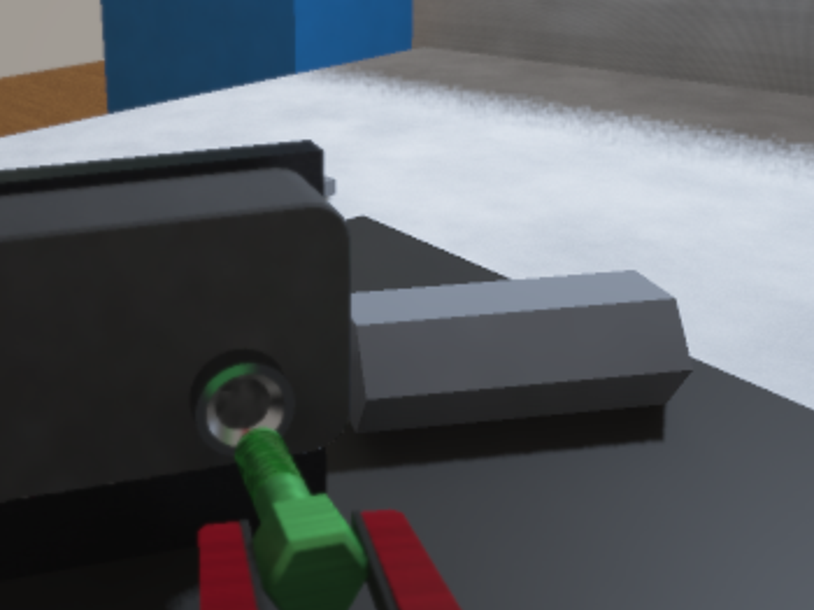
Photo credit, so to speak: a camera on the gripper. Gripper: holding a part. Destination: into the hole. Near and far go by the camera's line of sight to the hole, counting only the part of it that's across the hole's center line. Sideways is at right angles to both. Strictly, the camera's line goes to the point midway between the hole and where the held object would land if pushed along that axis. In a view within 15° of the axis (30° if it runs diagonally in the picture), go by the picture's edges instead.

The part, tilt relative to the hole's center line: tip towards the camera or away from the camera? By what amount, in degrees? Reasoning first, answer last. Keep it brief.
If it were straight, the part would be seen about 38° from end-on
It's seen about 38° from end-on
Its rear end leans 38 - 38 = 0°
Final answer: 0°
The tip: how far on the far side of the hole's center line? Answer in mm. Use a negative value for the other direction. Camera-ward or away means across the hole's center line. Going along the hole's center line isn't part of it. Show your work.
Tip at [258, 448], hole at [245, 410]
Gap along the axis ≈ 10.0 mm
Pushed straight in, it lands at [241, 412]
Its miss has a component of 0.0 px away from the camera
Scale that way ≈ 5.23 px/mm
Offset = 0.0 / 5.23 = 0.0 mm
Final answer: 0.0
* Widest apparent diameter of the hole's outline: 58 px
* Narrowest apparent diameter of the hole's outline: 50 px
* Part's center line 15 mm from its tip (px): [288, 515]
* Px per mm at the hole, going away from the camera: 5.2
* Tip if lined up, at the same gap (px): [262, 446]
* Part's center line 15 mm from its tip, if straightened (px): [288, 515]
